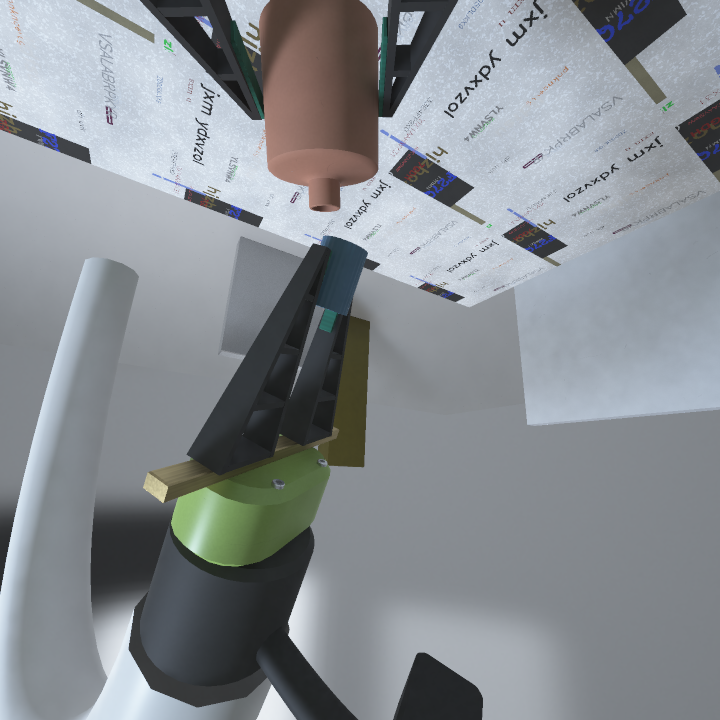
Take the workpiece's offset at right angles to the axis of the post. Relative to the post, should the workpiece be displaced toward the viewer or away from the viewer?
Toward the viewer
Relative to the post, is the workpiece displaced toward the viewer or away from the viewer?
Away from the viewer
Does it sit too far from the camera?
Yes.
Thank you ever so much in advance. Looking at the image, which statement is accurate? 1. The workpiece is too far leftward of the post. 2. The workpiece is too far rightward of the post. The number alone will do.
2
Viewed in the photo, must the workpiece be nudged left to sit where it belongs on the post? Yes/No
Yes
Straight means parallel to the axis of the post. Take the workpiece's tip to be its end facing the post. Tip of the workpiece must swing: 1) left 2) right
1
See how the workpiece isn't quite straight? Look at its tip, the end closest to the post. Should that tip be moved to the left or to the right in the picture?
Left
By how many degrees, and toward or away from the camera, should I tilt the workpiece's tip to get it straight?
4 degrees, toward the camera.
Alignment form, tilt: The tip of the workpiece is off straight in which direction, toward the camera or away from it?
The tip is off straight by 4° away from the camera.
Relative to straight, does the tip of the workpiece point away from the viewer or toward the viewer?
away
